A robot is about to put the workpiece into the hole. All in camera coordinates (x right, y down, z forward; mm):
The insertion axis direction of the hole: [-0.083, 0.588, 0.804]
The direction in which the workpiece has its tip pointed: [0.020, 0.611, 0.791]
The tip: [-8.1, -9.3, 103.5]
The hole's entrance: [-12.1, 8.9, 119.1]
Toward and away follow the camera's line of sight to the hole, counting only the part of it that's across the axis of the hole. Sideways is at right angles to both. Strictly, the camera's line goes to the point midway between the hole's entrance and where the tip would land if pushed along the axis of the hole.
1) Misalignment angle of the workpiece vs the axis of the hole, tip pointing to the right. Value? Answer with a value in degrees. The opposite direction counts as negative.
6
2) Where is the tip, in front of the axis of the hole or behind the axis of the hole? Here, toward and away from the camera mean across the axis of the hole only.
behind
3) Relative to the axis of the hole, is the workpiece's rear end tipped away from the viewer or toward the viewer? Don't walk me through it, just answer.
away
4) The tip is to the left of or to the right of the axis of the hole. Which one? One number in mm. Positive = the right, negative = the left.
2.2
